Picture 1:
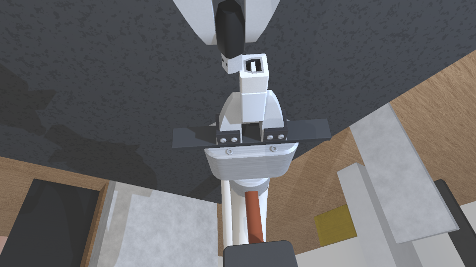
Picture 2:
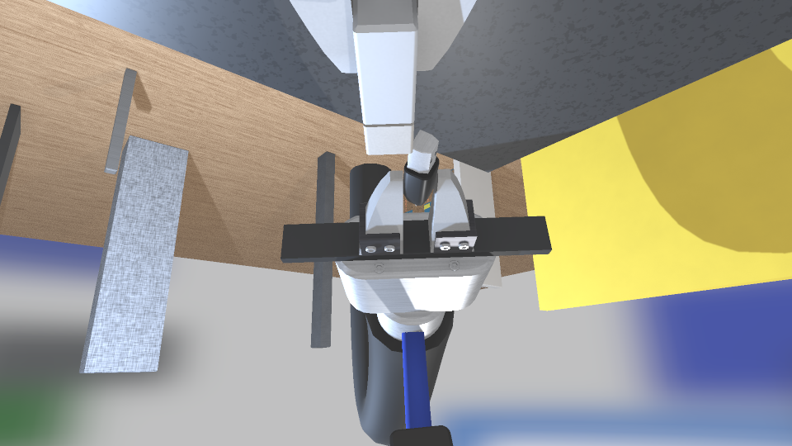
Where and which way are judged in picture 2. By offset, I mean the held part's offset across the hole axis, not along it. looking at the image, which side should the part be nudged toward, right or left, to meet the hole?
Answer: left
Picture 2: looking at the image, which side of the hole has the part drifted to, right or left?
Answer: right
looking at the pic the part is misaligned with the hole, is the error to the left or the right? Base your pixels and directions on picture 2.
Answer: to the right
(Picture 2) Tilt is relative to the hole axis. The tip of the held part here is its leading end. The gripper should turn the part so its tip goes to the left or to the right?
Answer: So the tip goes to the left.
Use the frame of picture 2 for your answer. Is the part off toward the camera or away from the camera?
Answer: toward the camera
